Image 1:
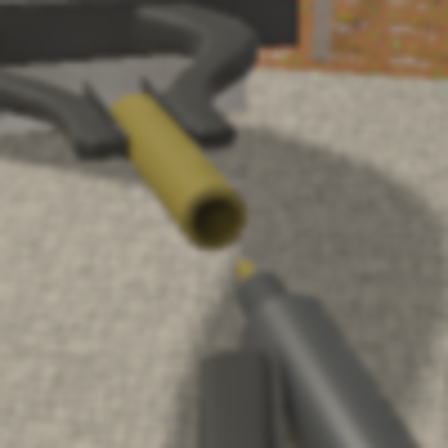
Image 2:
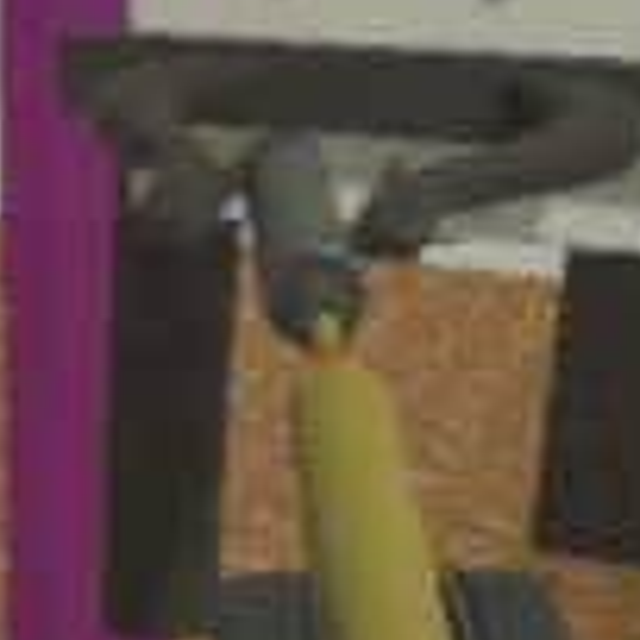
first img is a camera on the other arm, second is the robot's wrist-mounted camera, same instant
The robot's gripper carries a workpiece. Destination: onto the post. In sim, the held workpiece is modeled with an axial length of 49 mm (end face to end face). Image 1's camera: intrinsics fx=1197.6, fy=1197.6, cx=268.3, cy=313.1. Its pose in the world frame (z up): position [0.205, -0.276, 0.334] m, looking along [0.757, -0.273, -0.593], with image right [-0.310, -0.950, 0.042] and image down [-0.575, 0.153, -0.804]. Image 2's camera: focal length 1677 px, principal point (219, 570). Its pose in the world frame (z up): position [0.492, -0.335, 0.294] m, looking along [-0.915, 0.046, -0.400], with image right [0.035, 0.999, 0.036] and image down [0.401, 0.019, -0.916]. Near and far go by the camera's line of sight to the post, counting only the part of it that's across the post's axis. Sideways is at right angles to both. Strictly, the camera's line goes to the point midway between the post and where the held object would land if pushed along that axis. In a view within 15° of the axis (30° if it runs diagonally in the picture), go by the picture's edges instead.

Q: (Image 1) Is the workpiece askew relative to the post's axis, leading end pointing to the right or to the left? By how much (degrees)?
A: Right, 4 degrees
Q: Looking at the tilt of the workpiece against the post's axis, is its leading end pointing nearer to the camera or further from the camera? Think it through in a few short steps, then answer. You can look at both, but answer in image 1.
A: Leading end at (215, 220)
30 mm back along its center line: (161, 154)
If it were straight, that would be at (163, 133)
The difference has a component of 16.8 px further from the camera
At about 5.6 px/mm, that's 16.8 / 5.6 = 3.0 mm
Its tail end leans asin(3.0 / 30) = 6° that way, so its leading end points nearer to the camera
Final answer: Nearer
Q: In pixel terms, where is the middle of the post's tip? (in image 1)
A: (243, 265)
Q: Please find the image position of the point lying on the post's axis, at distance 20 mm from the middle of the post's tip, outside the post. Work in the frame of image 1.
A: (201, 197)
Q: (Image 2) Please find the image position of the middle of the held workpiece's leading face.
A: (338, 409)
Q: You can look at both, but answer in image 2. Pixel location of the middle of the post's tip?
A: (328, 349)
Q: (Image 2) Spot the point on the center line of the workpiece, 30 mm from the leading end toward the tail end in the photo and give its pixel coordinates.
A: (374, 592)
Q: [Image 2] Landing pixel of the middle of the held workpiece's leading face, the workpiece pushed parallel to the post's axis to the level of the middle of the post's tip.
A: (324, 357)
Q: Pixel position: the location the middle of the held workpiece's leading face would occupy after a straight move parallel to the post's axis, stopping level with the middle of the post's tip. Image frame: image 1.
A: (245, 270)
